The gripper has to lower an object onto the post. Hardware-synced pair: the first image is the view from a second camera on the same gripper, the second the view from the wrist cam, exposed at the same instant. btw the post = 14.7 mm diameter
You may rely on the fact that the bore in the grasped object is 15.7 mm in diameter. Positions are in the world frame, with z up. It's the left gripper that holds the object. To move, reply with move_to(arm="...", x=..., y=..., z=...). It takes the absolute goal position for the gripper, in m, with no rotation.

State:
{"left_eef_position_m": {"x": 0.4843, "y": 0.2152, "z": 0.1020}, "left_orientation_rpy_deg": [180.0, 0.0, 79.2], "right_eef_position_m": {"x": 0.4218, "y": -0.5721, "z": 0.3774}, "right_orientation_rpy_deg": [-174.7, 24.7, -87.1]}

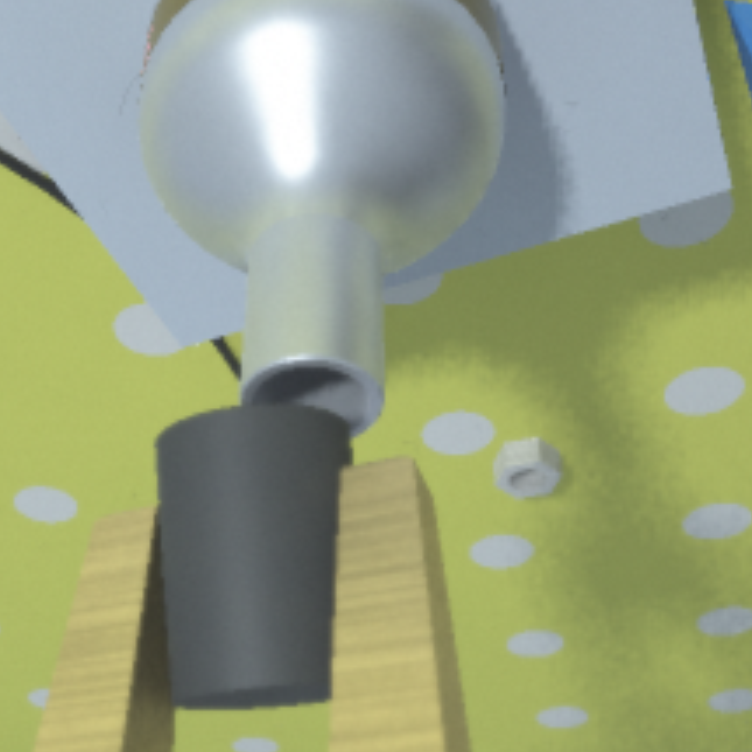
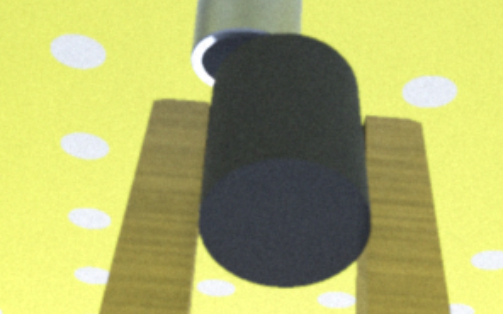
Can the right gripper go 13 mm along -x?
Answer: move_to(arm="right", x=0.4088, y=-0.5721, z=0.3774)

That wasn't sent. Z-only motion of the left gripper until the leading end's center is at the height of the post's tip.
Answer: move_to(arm="left", x=0.4843, y=0.2152, z=0.0985)
